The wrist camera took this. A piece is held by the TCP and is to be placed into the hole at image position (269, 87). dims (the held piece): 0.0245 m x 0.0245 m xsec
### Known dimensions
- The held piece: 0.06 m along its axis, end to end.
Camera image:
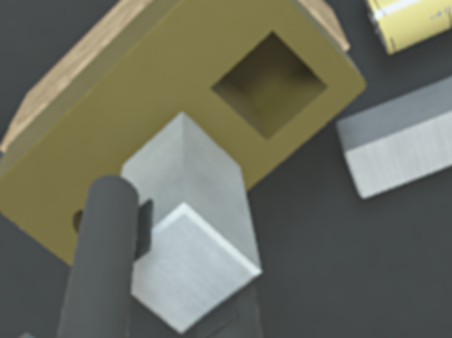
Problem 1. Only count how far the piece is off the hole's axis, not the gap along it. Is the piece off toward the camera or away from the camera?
away from the camera
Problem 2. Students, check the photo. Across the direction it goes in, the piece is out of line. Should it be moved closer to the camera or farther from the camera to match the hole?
Closer
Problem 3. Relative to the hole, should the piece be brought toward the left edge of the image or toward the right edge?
It should be brought toward the right edge.
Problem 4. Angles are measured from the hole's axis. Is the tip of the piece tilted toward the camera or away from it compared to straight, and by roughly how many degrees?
Away from the camera, 6°
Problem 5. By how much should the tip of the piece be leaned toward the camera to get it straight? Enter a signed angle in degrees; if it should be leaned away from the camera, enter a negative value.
6°
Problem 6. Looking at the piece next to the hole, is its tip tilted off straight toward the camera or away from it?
Its tip is tilted off away from the camera.
